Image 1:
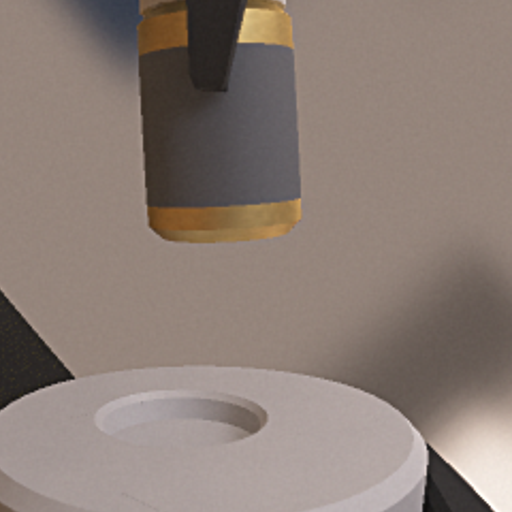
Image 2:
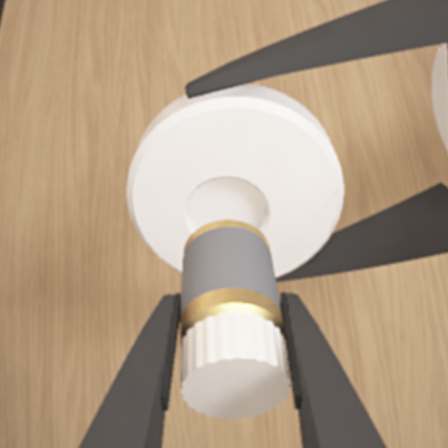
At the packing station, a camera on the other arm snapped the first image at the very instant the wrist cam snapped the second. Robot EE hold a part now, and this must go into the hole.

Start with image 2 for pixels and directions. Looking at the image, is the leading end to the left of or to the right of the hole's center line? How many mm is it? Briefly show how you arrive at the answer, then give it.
Leading end at (226, 250), hole at (227, 214)
Gap along the axis ≈ 29.4 mm
Pushed straight in, it lands at (226, 195)
Its miss has a component of 0.3 px to the left
Scale that way ≈ 3.12 px/mm
Offset = 0.3 / 3.12 = 0.1 mm
So: 0.1 mm left
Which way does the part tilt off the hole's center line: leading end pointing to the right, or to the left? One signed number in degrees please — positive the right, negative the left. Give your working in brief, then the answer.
Leading end at (226, 250)
30 mm back along its center line: (231, 333)
If it were straight, that would be at (226, 329)
The difference has a component of 5.5 px to the right
At about 4.52 px/mm, that's 5.5 / 4.52 = 1.2 mm
Its back end leans asin(1.2 / 30) = 2° that way, so its leading end points to the left
So: -2
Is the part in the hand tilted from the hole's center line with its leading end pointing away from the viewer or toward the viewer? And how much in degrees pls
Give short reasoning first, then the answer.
Leading end at (226, 250)
30 mm back along its center line: (231, 333)
If it were straight, that would be at (226, 329)
The difference has a component of 4.4 px away from the viewer
At about 3.1 px/mm, that's 4.4 / 3.1 = 1.4 mm
Its back end leans asin(1.4 / 30) = 3° that way, so its leading end points toward the viewer
So: 3° toward
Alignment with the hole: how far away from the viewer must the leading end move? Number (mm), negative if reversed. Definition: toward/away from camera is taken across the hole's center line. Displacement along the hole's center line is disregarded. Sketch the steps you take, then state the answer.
Image 2: leading end at (226, 250), hole at (227, 214)
Image 1: leading end at (225, 233), hole at (181, 415)
Let g be the gap along the axis, d the offset away from image 2's camera, and s the offset to the right in image 2
s ≈ -0.1 mm
In image 2 it looks 9.8 mm out along the axis: 0.53 g + 0.85 d = 9.8
In image 1 it looks 27.2 mm out along the axis: 0.94 g + 0.08 d - 0.33 s = 27.2
Solving: g = 29.5 mm, d = -6.9 mm
So: 6.9
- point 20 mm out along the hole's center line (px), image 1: (180, 293)
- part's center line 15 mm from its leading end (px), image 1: (220, 134)
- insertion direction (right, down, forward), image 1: [0.00, 0.99, 0.12]
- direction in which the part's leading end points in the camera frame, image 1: [0.05, 0.99, 0.15]
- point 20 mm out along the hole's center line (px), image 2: (226, 250)
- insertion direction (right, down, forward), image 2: [-0.02, -0.41, 0.91]
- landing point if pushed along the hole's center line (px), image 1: (224, 418)
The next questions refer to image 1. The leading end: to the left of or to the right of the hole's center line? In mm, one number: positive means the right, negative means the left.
6.9
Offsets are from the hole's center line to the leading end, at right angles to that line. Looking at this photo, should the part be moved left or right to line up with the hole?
It should be moved left.
